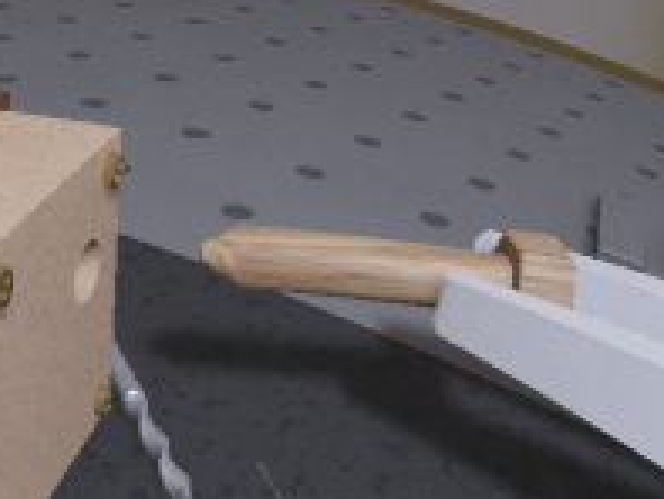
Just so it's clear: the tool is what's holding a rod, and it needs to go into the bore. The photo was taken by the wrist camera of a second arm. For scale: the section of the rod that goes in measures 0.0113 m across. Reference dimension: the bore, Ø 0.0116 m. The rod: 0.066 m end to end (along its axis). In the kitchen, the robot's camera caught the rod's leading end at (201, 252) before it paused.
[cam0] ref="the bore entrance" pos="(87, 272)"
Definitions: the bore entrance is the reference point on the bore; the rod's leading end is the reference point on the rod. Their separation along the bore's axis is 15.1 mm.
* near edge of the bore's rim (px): (76, 271)
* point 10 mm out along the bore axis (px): (144, 285)
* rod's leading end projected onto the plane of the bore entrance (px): (120, 234)
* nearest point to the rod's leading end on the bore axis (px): (174, 292)
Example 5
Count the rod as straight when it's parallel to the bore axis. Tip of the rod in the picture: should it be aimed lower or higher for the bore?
higher
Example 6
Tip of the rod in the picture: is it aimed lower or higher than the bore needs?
lower
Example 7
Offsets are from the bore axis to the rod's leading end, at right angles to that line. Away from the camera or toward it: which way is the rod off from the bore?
away
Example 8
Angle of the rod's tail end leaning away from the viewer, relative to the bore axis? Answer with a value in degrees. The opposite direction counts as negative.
+15
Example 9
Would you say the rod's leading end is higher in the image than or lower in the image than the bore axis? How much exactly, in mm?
higher, 7.7 mm
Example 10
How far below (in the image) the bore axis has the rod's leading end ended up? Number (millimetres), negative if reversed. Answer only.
-7.7
